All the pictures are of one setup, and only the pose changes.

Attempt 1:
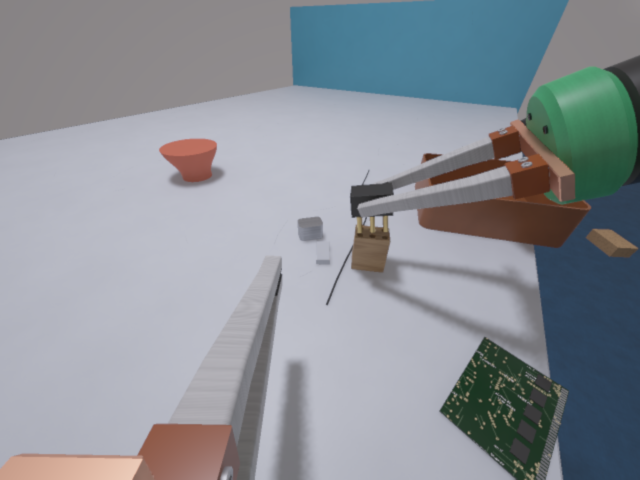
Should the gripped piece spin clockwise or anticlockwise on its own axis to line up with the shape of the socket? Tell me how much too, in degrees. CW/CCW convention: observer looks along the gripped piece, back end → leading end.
0°
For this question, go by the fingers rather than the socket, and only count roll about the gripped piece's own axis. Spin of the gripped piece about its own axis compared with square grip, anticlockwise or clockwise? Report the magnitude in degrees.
11° anticlockwise
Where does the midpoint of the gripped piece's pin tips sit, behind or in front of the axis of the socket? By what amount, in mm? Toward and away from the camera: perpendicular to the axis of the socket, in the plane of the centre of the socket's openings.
2.8 mm in front
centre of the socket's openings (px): (372, 232)

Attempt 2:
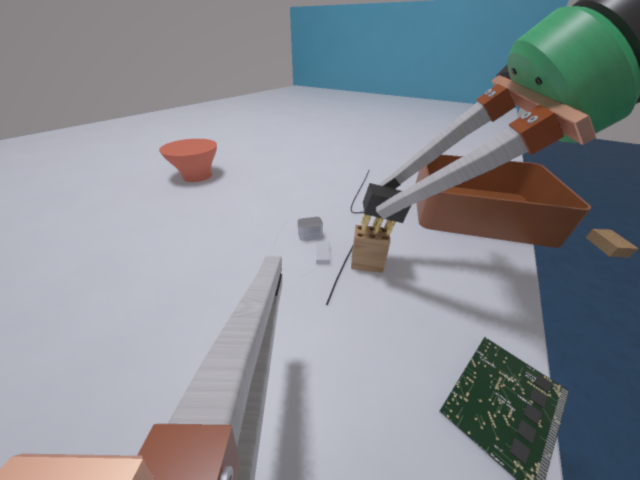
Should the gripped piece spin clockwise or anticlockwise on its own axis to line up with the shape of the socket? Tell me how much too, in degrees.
4° clockwise
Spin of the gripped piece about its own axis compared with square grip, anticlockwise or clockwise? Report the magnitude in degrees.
2° anticlockwise
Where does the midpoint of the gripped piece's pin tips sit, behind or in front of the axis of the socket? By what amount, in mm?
1.7 mm behind
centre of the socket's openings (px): (372, 232)

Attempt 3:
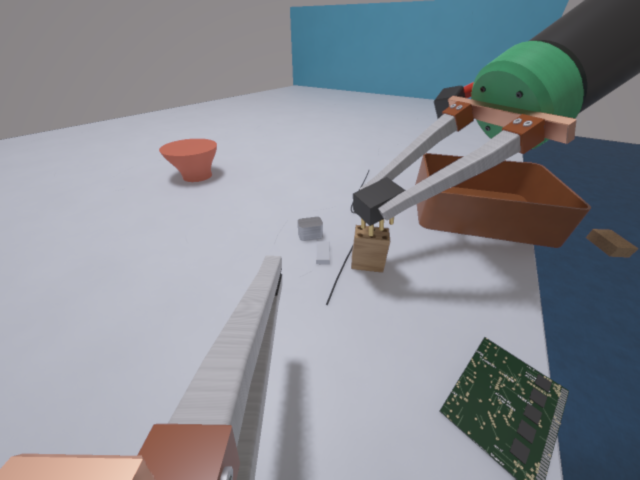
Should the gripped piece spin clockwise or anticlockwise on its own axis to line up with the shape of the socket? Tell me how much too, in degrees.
37° clockwise
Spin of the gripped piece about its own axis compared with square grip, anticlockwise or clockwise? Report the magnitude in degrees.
12° anticlockwise
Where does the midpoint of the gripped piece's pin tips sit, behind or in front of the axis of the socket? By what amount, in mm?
2.2 mm in front
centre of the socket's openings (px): (372, 232)

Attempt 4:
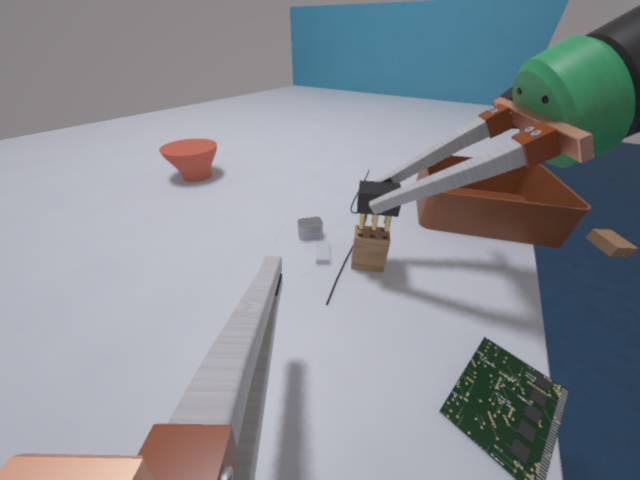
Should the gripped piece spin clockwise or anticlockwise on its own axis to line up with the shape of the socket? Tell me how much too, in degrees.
0°
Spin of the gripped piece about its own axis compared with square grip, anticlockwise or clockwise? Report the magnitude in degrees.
0°
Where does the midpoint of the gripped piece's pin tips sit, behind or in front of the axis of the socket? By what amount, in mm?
0.0 mm
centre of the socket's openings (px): (372, 232)

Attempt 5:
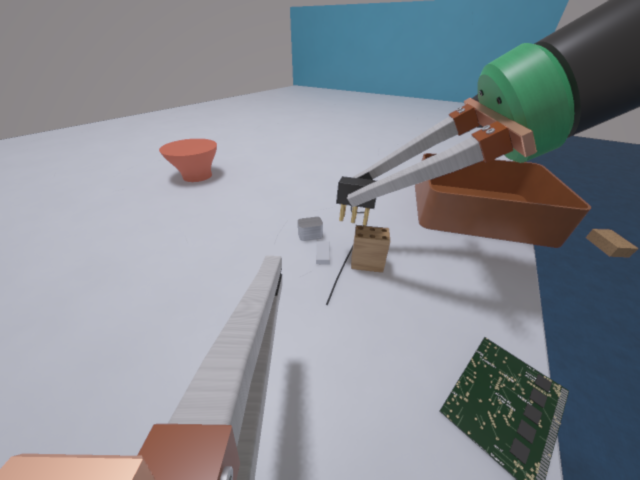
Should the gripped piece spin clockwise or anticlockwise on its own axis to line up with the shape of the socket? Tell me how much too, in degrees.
5° anticlockwise
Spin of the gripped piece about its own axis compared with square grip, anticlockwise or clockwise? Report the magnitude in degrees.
5° clockwise
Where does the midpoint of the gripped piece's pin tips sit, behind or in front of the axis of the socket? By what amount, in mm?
9.1 mm behind
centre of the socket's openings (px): (372, 232)

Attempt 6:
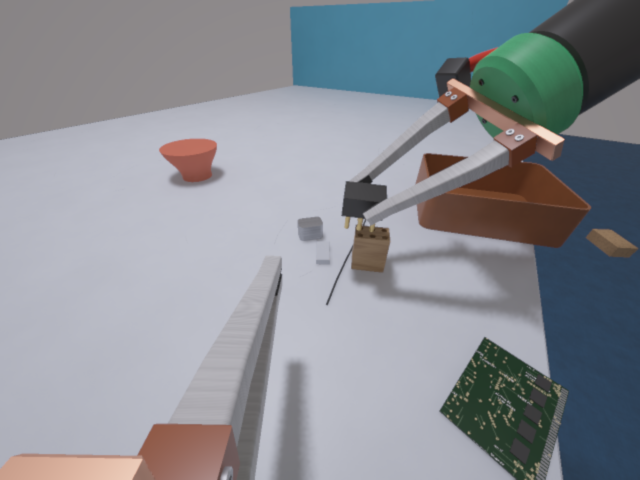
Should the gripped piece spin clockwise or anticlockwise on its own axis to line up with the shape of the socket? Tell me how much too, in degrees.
0°
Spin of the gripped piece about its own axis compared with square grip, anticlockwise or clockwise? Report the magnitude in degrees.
23° clockwise
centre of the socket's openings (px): (372, 232)

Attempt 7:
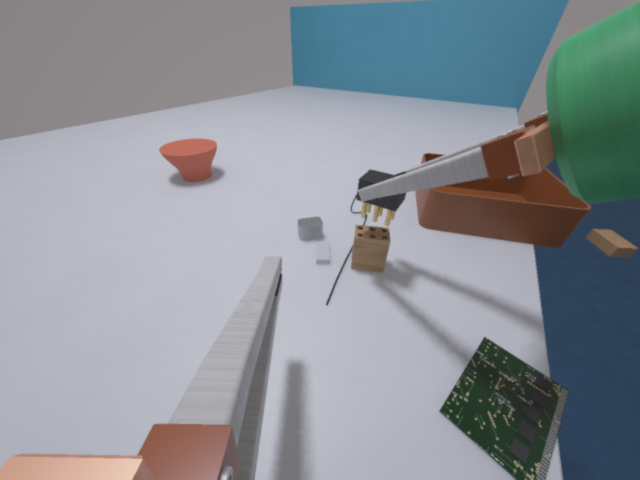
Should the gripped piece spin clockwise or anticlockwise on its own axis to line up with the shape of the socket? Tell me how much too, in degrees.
24° anticlockwise
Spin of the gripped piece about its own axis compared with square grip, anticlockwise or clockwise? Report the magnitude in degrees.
15° anticlockwise
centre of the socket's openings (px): (372, 232)

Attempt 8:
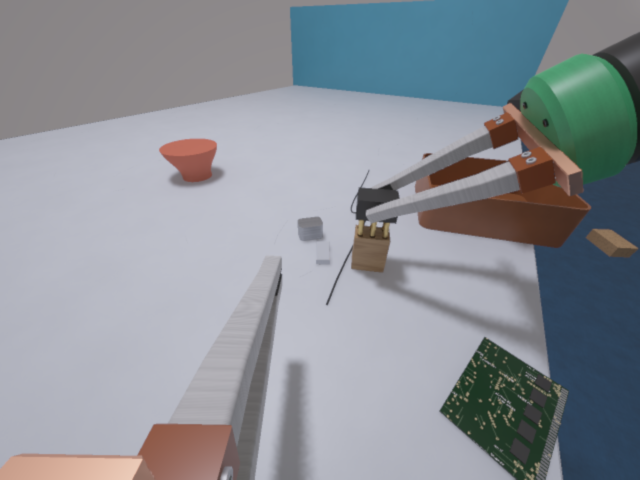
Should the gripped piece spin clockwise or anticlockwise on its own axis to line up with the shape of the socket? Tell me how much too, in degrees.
0°
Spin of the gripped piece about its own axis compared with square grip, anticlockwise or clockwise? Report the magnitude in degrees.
4° anticlockwise
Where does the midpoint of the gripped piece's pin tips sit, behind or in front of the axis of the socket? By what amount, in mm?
0.2 mm behind
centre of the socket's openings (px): (372, 232)
